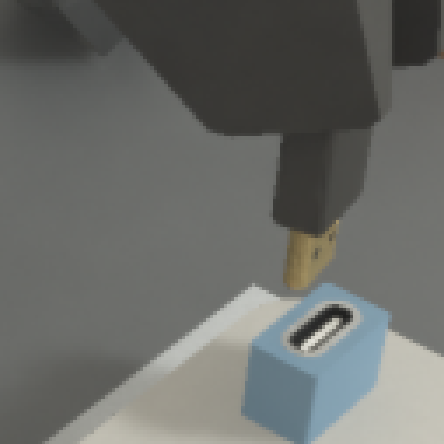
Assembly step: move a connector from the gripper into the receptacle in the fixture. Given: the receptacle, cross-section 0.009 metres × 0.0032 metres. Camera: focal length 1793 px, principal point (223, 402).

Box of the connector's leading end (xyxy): [282, 250, 332, 290]
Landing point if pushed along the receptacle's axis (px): (300, 319)
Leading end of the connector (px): (307, 270)
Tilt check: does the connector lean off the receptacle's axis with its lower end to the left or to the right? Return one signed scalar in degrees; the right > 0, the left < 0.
+1
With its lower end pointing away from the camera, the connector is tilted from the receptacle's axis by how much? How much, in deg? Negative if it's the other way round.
-3
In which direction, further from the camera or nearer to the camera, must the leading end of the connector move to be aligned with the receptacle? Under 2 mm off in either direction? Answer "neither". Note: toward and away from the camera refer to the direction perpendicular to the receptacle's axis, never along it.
neither
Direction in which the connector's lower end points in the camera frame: [-0.09, 0.79, 0.60]
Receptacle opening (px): (321, 327)
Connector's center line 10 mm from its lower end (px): (320, 180)
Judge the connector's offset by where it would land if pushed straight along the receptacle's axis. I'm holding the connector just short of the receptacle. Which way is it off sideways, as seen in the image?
Left.
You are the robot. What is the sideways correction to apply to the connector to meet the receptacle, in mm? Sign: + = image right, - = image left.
+2.2 mm
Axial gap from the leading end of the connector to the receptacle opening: 6.0 mm
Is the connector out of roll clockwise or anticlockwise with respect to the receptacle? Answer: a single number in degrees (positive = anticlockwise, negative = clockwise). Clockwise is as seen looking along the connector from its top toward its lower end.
+9
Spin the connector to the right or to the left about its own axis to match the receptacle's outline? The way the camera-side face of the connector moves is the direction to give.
Left
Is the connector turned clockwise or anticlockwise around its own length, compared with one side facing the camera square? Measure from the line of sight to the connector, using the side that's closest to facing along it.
Clockwise
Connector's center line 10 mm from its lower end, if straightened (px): (321, 183)
